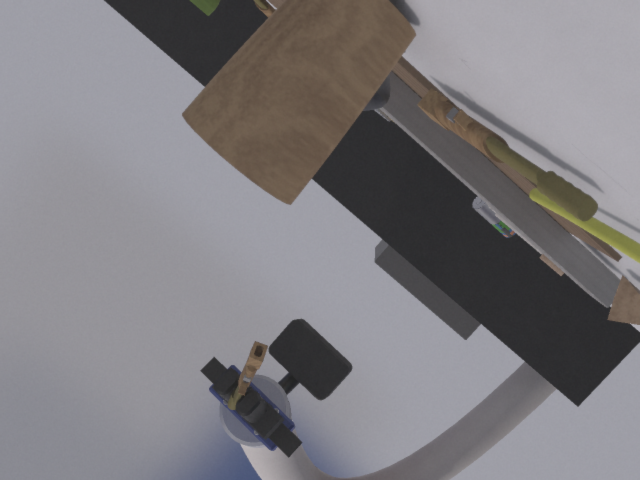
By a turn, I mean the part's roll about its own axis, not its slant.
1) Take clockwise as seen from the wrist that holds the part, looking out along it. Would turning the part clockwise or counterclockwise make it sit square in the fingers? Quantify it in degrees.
Counterclockwise, 26 degrees

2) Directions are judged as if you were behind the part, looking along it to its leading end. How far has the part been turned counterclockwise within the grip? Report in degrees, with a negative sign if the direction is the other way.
-26

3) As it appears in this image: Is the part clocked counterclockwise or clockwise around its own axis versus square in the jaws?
Counterclockwise
